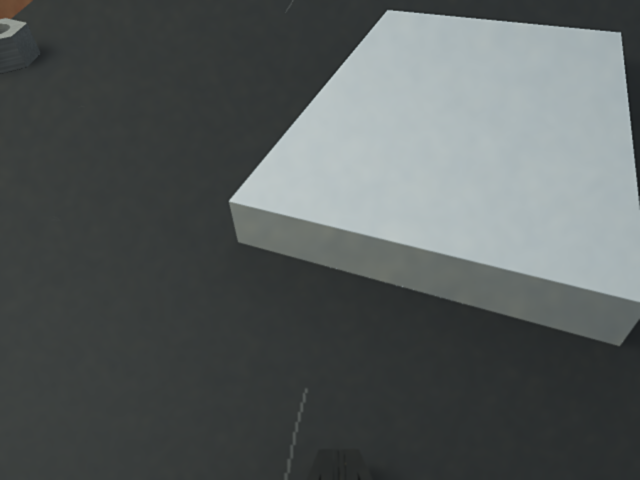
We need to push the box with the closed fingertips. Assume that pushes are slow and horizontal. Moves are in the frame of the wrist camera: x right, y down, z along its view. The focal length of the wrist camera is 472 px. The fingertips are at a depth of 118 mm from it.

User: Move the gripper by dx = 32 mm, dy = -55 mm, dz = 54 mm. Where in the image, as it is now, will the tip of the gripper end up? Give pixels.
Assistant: (420, 242)

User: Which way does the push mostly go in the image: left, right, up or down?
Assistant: up

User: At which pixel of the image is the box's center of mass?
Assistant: (462, 119)

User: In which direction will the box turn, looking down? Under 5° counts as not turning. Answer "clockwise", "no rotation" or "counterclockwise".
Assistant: no rotation
